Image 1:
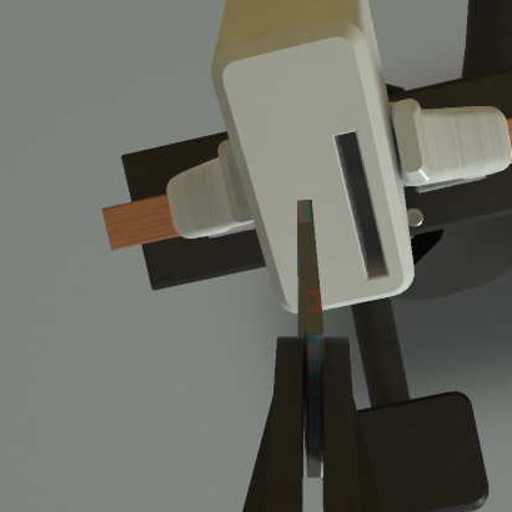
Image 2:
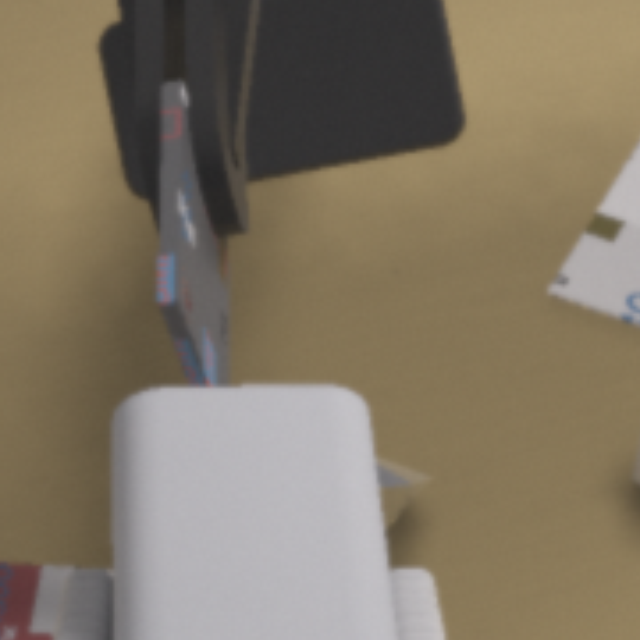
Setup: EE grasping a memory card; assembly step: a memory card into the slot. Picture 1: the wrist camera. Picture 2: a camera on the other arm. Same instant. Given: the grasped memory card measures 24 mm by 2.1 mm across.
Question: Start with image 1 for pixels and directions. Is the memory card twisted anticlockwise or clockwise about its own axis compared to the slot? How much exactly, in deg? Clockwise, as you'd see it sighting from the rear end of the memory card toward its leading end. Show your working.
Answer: Across its leading end, its midline runs from (297, 271) to (311, 271)
Matched to the slot, that would run from (297, 272) to (311, 269)
So it's rolled about 13° clockwise
Answer: 13 deg clockwise
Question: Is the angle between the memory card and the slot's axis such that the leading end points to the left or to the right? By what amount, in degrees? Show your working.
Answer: Leading end at (304, 271)
30 mm back along its center line: (314, 399)
If it were straight, that would be at (301, 385)
The difference has a component of 12.0 px to the right
At about 7.83 px/mm, that's 12.0 / 7.83 = 1.5 mm
Its rear end leans asin(1.5 / 30) = 3° that way, so its leading end points to the left
Answer: 3 deg left
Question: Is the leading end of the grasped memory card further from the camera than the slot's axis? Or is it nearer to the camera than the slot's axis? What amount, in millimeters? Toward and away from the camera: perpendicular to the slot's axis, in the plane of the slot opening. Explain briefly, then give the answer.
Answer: Image 1: leading end at (304, 271), slot at (361, 208)
Image 2: leading end at (196, 377), slot at (295, 496)
Let g be the gap along the axis, d the offset away from image 1's camera, and s the offset to the right in image 1
s ≈ -8.9 mm
In image 1 it looks 8.4 mm out along the axis: 0.44 g + 0.9 d + 0.05 s = 8.4
In image 2 it looks 13.0 mm out along the axis: 0.77 g + 0.63 d + 0.06 s = 13.0
Solving: g = 15.9 mm, d = 2.1 mm
Answer: 2.1 mm further
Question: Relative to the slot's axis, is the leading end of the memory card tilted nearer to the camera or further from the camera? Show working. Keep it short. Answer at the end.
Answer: If it were straight, the memory card would be seen about 29° from end-on
It's seen about 33° from end-on
Its rear end leans 33 - 29 = 4° further from the camera, so its leading end points nearer to the camera
Answer: Nearer
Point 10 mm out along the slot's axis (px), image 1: (363, 238)
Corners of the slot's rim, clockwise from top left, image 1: (334, 136), (355, 132), (387, 275), (367, 279)
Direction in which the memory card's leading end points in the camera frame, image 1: [-0.03, -0.65, 0.76]
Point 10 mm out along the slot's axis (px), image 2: (288, 420)
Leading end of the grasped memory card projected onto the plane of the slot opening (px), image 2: (201, 496)
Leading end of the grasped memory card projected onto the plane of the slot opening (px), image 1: (305, 222)
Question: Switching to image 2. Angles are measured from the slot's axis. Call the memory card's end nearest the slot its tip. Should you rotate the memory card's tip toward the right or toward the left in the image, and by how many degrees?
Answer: Toward the right, 2°
